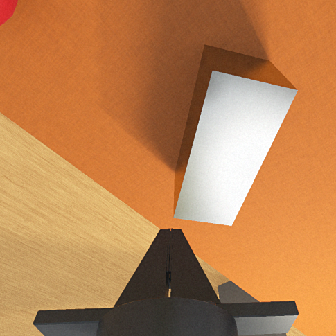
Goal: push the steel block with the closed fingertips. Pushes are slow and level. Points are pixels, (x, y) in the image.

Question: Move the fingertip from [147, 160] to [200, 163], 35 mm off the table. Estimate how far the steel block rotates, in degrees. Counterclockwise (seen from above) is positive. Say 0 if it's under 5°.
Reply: 26
